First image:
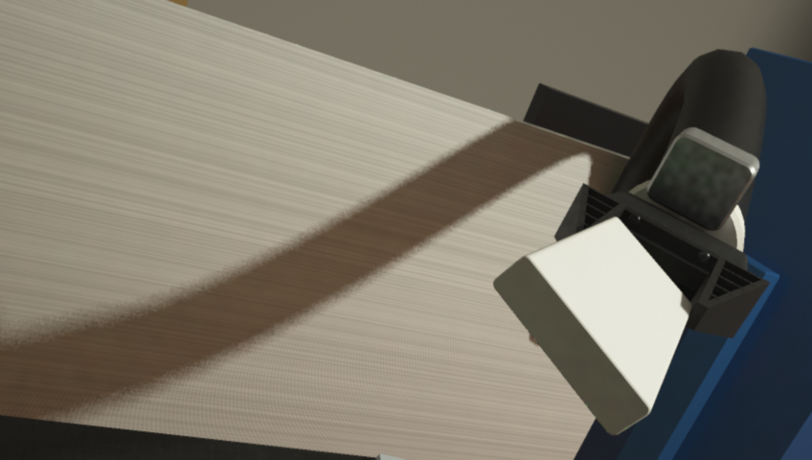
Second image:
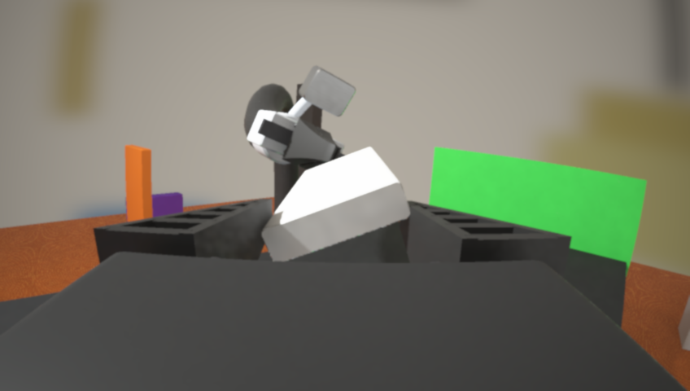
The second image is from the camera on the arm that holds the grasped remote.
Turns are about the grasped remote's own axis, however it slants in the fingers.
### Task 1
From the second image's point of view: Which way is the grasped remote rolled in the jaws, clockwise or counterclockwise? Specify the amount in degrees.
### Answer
21° counterclockwise

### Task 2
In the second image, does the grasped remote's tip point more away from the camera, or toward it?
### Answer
away

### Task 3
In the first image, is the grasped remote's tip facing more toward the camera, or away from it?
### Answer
toward

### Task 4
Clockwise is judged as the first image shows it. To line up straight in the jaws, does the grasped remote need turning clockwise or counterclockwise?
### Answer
counterclockwise

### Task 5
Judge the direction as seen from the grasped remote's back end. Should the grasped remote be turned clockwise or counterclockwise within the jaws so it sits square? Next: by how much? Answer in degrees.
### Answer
21° clockwise

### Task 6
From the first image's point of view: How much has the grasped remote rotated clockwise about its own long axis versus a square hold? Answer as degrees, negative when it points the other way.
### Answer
21
